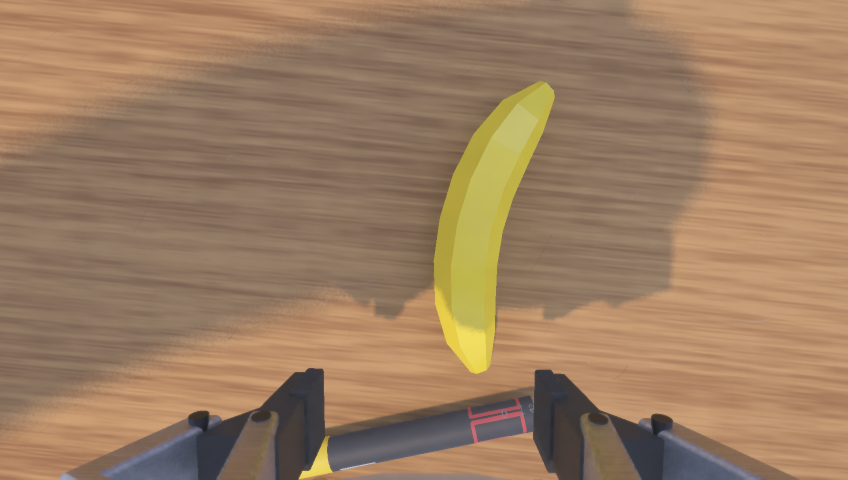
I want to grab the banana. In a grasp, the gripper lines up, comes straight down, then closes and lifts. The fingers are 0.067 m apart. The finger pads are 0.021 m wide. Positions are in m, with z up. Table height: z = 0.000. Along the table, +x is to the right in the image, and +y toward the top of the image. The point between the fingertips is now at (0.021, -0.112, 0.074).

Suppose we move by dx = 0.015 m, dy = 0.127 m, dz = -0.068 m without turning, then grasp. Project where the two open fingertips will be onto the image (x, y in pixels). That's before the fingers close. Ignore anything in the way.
(388, 64) and (536, 64)

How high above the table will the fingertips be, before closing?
0.006 m

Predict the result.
A finger hits the banana on the way in.

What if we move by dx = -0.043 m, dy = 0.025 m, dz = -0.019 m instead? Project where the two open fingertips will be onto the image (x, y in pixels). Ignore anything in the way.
(218, 311) and (402, 312)

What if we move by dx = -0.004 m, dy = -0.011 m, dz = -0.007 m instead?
(319, 425) and (516, 427)

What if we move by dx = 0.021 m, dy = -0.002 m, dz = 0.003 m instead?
(390, 413) and (604, 415)

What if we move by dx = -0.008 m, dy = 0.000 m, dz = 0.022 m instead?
(274, 442) and (524, 444)
